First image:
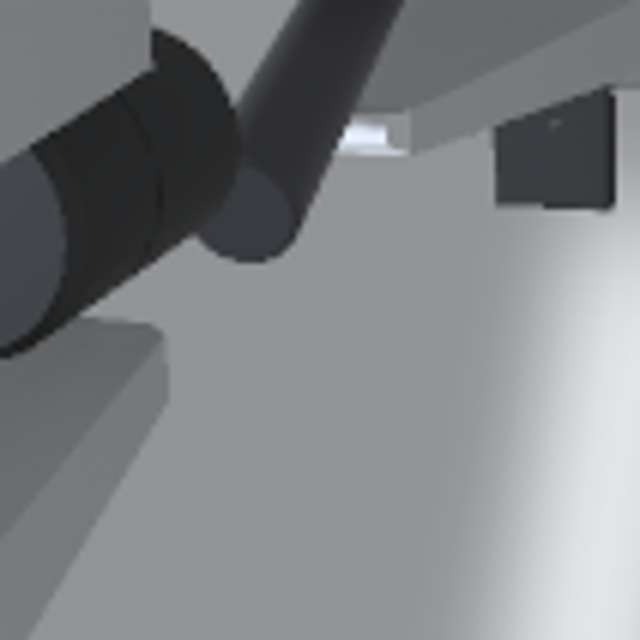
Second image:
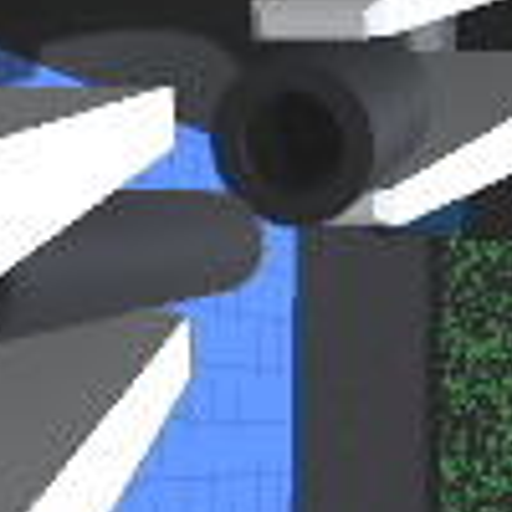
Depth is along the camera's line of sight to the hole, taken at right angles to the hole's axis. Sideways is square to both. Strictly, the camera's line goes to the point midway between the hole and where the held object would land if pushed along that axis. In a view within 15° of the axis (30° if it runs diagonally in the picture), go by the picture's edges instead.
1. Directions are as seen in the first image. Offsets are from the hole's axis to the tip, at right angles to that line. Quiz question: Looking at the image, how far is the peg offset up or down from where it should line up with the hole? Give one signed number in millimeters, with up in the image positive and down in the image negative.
-9.4 mm
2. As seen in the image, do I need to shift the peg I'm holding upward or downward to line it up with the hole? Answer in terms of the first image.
upward
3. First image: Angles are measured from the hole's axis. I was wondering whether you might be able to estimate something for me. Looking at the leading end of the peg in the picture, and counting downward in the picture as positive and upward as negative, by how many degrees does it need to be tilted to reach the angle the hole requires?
-14°
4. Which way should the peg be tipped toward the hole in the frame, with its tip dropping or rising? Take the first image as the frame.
rising
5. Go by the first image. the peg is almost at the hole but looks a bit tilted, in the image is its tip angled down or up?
its tip is angled down.
